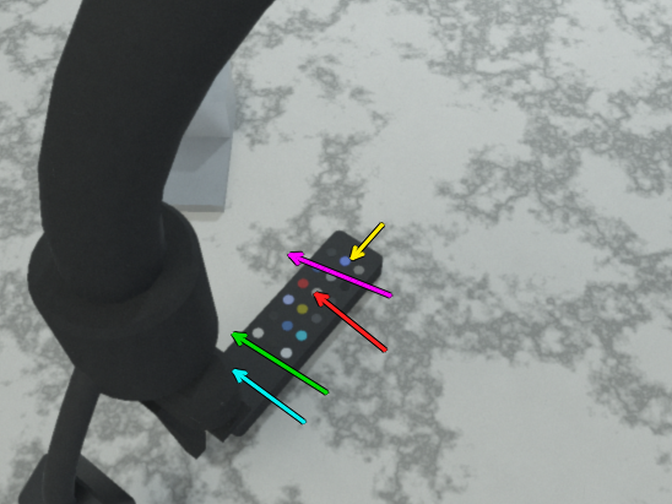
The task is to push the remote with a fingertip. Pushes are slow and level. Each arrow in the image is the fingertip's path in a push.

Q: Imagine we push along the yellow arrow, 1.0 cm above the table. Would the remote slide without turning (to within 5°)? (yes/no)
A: yes
